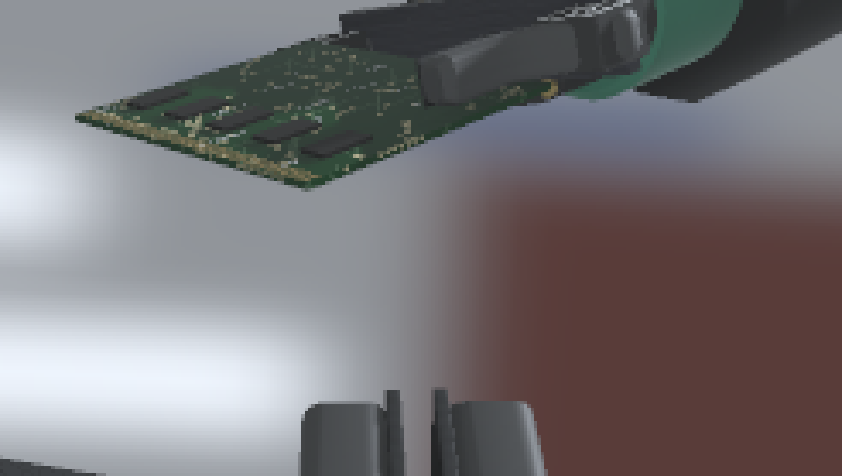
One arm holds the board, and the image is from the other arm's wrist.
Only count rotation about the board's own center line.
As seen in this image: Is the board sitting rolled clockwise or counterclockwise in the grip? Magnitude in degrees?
clockwise, 11°
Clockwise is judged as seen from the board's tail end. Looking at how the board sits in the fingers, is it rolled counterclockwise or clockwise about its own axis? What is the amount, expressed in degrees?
counterclockwise, 11°
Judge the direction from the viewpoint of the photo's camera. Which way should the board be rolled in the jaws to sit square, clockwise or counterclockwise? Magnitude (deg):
counterclockwise, 11°
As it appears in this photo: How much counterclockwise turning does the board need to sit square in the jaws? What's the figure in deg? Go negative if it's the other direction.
11
